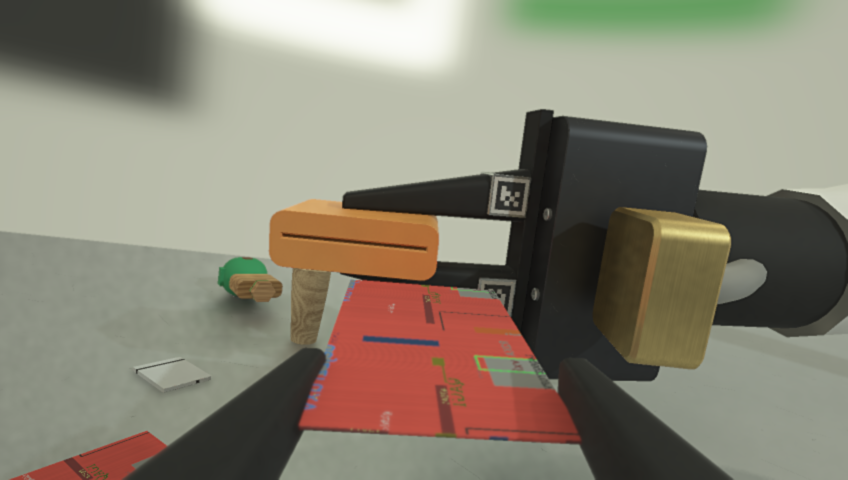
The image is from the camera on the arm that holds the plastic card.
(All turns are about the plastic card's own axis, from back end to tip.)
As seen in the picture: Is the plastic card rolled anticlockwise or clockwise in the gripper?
clockwise
